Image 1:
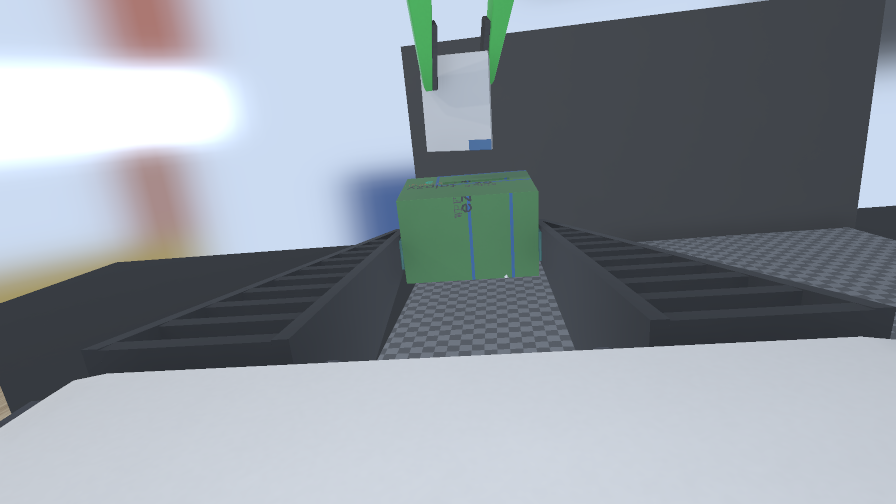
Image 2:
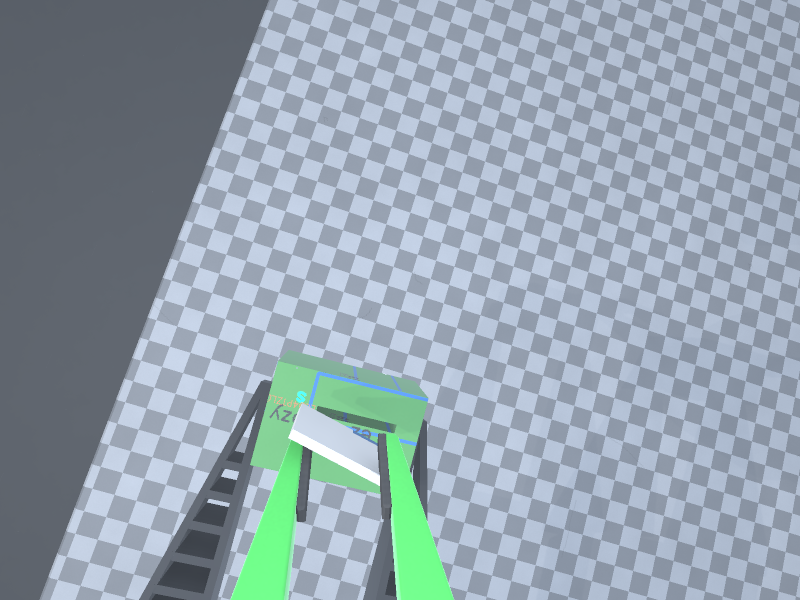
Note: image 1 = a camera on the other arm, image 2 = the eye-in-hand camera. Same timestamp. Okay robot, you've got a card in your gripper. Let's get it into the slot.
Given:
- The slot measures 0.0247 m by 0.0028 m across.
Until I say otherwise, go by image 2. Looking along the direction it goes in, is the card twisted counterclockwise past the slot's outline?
No.

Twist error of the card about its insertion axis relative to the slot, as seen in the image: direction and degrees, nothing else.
clockwise 15°

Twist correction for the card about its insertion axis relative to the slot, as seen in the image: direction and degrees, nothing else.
counterclockwise 15°

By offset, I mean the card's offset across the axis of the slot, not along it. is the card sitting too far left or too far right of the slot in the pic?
too far left

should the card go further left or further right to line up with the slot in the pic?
further right

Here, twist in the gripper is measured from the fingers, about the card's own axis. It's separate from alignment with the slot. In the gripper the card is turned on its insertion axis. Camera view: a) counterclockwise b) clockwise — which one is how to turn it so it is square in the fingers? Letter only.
a

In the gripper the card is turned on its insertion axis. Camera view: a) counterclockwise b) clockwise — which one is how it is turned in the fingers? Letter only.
b

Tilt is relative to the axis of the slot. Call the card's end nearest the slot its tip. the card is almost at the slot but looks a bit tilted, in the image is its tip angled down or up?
its tip is angled down.

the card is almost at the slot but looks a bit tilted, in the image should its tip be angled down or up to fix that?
its tip should be angled up.

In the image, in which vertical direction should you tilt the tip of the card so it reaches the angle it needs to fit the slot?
Up

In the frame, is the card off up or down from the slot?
up
